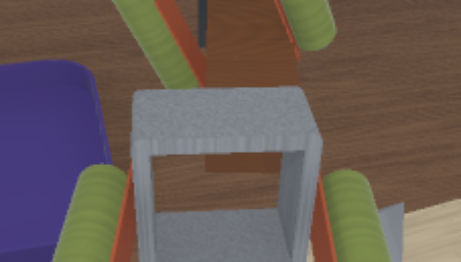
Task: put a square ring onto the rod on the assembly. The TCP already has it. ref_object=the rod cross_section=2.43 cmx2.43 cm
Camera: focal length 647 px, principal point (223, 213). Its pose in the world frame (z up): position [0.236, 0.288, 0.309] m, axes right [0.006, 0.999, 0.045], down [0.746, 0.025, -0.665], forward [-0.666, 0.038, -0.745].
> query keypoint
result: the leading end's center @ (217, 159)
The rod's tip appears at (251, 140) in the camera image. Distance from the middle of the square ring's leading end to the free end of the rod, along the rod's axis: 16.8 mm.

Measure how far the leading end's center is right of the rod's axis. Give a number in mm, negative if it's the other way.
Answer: -8.5
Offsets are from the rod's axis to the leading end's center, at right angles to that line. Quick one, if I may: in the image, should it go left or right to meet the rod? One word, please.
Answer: right
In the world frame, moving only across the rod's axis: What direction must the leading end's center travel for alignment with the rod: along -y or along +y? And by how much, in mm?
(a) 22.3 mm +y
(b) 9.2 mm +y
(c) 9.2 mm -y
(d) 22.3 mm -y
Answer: b
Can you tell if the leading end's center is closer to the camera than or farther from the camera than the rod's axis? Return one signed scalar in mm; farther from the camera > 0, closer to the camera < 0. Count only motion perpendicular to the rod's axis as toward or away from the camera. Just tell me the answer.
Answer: -9.5
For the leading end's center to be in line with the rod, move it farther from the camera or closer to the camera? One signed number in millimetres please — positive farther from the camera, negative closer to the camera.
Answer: 9.5
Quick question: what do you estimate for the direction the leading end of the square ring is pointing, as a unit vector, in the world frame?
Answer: [-0.98, -0.08, -0.17]
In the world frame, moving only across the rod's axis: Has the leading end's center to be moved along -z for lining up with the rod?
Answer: Yes
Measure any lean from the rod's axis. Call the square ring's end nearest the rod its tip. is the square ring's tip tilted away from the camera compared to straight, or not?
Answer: yes
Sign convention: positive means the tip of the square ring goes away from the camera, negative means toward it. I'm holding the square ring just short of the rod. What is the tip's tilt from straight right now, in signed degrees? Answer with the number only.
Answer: 10
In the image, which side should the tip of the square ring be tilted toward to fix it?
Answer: Right
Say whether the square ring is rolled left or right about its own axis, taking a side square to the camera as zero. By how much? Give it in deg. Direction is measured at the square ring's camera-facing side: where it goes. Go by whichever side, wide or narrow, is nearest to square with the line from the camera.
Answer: 8° right
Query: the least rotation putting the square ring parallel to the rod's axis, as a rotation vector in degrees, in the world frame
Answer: [0, 10, -5]
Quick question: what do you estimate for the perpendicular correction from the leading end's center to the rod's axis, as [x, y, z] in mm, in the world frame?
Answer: [-0.1, 9.2, -8.8]
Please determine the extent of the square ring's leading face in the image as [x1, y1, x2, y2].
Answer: [132, 85, 304, 224]
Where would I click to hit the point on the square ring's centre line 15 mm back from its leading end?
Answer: (223, 197)
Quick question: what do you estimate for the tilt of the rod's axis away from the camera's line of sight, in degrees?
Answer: 42
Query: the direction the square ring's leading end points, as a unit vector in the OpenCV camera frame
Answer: [-0.09, -0.62, 0.78]
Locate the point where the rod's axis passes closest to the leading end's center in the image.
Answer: (253, 186)
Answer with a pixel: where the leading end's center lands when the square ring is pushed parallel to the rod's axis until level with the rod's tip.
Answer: (217, 113)
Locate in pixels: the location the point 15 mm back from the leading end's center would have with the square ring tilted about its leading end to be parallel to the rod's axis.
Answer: (217, 206)
